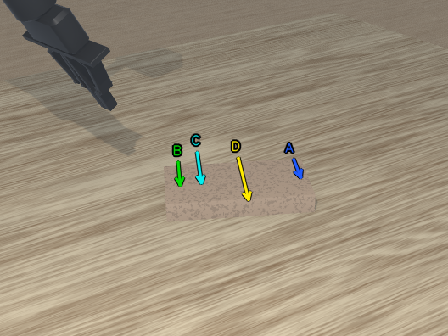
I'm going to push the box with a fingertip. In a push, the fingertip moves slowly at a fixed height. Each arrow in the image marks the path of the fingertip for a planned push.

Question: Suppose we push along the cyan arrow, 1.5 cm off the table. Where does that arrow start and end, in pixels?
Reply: From (197, 152) to (201, 183)

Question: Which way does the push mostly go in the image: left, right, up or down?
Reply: down

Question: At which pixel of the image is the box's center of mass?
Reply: (236, 188)

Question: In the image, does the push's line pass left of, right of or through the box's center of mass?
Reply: Left of it

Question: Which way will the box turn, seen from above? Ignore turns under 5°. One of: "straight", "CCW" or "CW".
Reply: CCW
